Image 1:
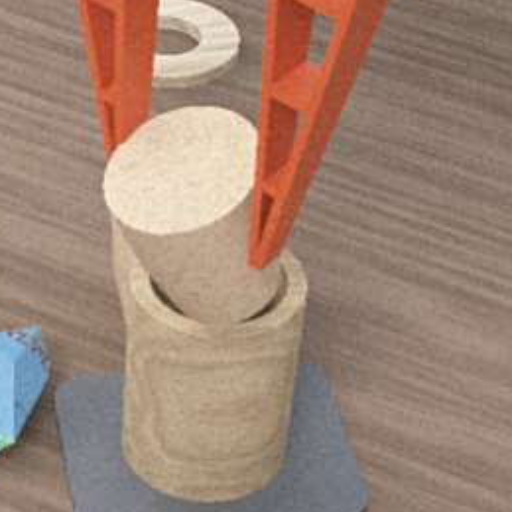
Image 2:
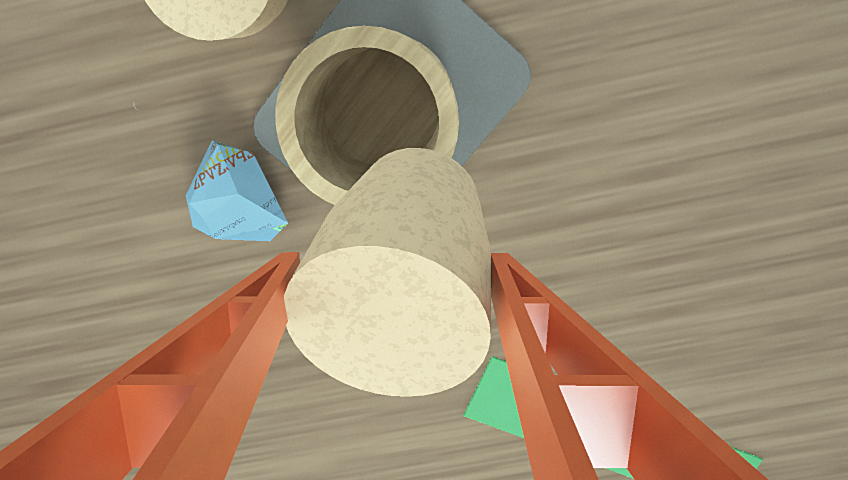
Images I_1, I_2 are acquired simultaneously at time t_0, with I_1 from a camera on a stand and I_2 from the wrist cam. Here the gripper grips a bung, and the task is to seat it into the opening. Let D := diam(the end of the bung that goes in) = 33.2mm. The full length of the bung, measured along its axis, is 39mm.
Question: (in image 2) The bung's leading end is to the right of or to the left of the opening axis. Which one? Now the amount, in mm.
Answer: Right, 12.9 mm
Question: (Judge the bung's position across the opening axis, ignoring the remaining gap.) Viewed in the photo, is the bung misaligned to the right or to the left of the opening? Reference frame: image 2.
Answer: Right
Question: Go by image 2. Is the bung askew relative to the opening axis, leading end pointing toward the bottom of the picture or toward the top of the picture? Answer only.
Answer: Up
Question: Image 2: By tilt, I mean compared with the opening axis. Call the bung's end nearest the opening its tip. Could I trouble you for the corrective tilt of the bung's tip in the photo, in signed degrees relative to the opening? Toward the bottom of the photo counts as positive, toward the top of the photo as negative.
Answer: +21°
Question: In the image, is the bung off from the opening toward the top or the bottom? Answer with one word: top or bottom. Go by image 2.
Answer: bottom
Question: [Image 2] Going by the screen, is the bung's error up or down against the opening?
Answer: The error is down on the screen.
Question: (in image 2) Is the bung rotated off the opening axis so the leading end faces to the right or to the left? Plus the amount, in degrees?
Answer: Right, 7°
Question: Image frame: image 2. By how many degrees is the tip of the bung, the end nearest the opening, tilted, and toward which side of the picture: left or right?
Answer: 7° to the right
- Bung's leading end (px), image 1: (227, 281)
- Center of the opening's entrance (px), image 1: (218, 278)
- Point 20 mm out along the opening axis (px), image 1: (224, 211)
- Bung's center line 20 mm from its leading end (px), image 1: (204, 225)
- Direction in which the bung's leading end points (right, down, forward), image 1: [0.30, 0.52, 0.80]
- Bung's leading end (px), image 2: (419, 199)
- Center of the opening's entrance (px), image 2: (366, 123)
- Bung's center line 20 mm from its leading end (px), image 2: (404, 257)
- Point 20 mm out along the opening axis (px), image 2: (355, 134)
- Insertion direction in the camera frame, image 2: [0.03, -0.29, 0.96]
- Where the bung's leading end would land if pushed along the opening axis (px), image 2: (422, 185)
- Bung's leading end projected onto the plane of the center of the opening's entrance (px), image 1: (222, 331)
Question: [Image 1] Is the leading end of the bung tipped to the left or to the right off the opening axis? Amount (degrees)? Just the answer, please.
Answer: Right, 18°
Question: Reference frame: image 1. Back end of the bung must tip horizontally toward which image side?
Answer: Right
